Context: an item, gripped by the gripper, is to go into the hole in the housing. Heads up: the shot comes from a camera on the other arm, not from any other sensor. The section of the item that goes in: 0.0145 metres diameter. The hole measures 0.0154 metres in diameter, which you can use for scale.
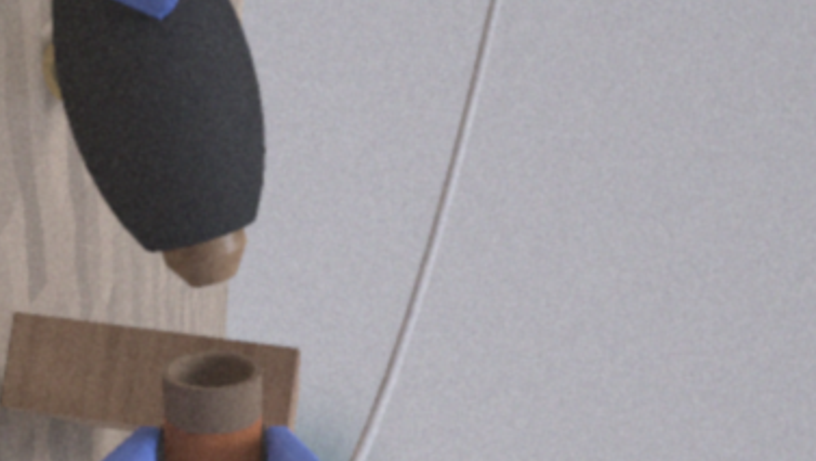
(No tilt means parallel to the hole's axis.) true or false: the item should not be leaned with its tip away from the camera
false
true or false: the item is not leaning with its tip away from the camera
true
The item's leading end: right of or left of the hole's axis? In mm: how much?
0 mm
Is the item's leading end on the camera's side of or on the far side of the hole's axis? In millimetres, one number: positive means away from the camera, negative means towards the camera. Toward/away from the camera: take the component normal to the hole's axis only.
-9
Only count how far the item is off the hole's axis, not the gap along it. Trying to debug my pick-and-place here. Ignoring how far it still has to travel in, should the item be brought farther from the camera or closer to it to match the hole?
Farther
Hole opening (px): x=212, y=369
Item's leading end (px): x=213, y=279
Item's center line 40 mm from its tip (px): x=143, y=33
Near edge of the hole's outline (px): x=212, y=386
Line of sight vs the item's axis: 79 deg
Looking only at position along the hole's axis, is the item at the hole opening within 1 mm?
No
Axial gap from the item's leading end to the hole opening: 20 mm
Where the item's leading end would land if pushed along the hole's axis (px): x=214, y=388
